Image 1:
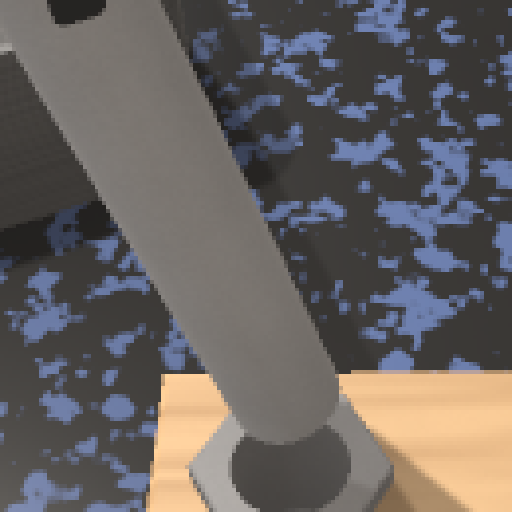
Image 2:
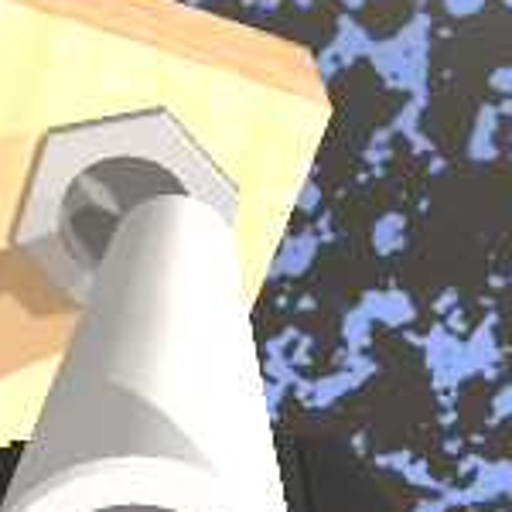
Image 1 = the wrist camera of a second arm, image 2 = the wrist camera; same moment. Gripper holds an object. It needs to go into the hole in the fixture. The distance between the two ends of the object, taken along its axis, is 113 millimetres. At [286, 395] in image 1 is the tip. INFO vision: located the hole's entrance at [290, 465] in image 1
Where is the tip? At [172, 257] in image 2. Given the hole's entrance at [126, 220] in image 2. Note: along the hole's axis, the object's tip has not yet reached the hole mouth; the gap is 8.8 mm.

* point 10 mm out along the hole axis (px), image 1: [285, 427]

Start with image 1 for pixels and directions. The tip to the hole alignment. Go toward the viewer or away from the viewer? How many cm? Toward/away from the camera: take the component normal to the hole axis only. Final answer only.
toward, 0.6 cm

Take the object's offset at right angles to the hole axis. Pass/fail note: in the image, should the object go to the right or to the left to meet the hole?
To the left

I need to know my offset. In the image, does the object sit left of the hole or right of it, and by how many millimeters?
Right of it, 1 mm
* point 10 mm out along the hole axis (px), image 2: [123, 247]
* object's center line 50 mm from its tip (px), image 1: [170, 181]

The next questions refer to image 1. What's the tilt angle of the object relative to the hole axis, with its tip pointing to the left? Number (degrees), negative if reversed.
-12

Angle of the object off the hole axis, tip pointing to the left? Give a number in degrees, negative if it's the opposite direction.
-12

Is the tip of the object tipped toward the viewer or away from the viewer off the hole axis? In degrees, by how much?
away, 3°

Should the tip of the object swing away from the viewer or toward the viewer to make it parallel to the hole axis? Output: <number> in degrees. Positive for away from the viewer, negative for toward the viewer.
-3
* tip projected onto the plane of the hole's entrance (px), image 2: [172, 233]
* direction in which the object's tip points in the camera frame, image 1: [0.30, 0.60, 0.75]
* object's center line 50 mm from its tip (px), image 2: [163, 340]
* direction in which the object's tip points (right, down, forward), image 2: [-0.03, -0.31, 0.95]
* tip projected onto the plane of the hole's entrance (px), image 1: [290, 429]

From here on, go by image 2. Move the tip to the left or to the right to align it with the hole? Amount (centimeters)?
left, 0.6 cm
